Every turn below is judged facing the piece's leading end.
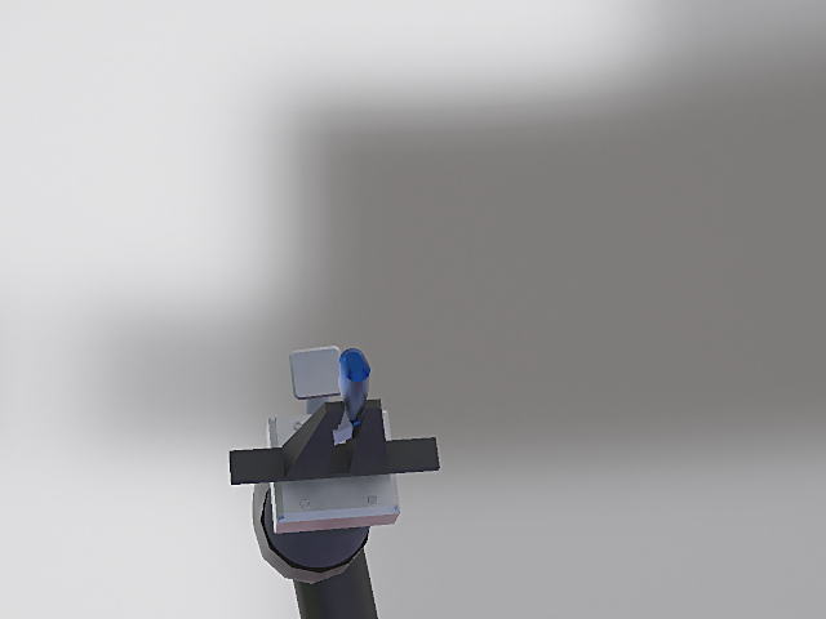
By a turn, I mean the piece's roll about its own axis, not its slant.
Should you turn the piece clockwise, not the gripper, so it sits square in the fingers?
Yes

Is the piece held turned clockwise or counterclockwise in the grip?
Counterclockwise
